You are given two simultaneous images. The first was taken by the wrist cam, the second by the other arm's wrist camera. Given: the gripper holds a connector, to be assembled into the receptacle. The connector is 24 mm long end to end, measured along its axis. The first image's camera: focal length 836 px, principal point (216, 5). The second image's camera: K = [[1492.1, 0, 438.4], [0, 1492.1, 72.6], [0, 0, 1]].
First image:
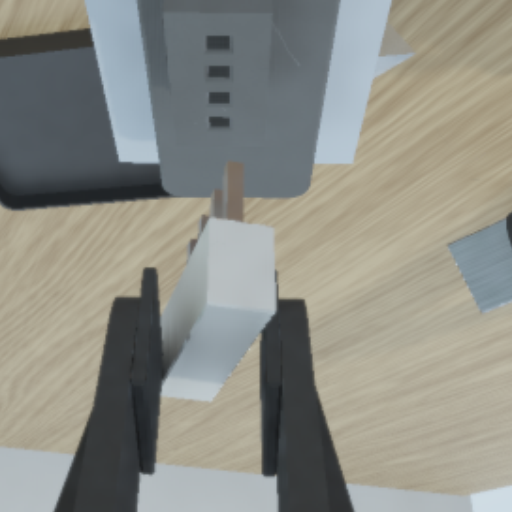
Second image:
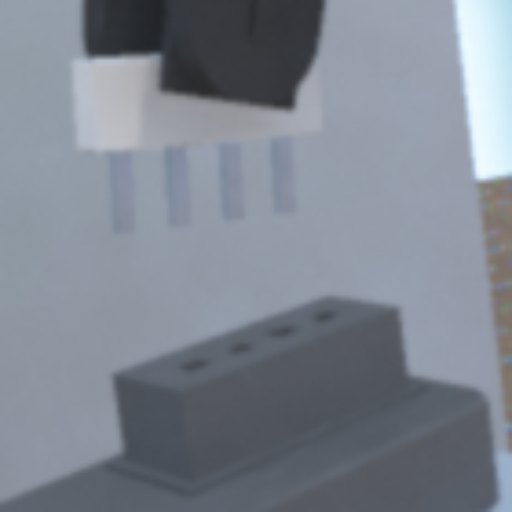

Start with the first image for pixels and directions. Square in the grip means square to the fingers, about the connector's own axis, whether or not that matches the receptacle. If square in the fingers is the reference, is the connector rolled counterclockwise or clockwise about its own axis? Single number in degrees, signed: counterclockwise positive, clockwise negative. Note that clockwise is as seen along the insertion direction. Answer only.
-15
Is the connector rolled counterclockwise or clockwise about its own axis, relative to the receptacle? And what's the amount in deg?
clockwise, 15 degrees
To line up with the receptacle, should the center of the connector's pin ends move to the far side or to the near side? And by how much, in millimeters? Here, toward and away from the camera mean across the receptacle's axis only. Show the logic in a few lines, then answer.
The first image: leading end at (213, 206), receptacle at (219, 87)
The second image: leading end at (207, 222), receptacle at (261, 338)
Let g be the gap along the axis, d the offset away from the first image's camera, and s the offset to the right in the first image
s ≈ -0.5 mm
In the first image it looks 19.0 mm out along the axis: 0.84 g + 0.54 d = 19.0
In the second image it looks -5.2 mm across the axis (right is positive): -0.82 d + 0.58 s = -5.2
Solving: g = 18.8 mm, d = 6.0 mm
So: near side, 6.0 mm
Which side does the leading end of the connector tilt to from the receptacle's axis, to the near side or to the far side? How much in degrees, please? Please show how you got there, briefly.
If it were straight, the connector would be seen about 65° from end-on
It's seen about 59° from end-on
Its rear end leans 65 - 59 = 6° to the near side, so its leading end points to the far side
So: far side, 6 degrees
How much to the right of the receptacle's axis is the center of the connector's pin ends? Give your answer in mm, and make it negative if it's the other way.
-0.5
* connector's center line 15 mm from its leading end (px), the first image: (211, 297)
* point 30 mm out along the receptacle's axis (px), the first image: (216, 261)
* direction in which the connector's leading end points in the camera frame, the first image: [0.02, -0.72, 0.70]
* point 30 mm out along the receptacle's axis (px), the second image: (233, 135)
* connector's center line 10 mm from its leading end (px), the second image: (203, 151)
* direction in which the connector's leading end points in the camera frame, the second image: [0.05, 1.00, 0.04]
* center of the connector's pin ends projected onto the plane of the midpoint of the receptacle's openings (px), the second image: (225, 350)
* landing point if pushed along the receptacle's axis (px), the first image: (215, 106)
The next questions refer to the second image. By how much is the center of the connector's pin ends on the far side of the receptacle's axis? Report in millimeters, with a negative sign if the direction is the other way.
-3.0
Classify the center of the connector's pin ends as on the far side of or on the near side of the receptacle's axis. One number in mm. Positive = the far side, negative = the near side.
-3.0
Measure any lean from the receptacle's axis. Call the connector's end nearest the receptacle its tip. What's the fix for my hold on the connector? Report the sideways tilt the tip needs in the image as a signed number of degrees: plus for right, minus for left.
5°
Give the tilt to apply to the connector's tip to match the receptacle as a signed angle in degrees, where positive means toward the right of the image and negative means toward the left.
+5°
